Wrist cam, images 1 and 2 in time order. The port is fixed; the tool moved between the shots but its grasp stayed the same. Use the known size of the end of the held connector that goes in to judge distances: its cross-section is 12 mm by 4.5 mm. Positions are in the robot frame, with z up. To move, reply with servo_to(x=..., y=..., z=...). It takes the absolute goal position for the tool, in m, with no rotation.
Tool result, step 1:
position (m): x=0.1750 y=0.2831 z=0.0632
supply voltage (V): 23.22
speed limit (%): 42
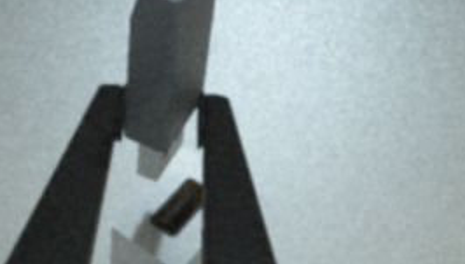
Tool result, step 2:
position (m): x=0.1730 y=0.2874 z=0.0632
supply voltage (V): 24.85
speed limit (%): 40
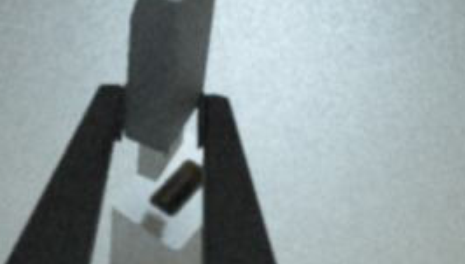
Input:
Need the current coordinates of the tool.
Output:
x=0.1730 y=0.2874 z=0.0632

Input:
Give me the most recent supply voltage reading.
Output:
24.85 V
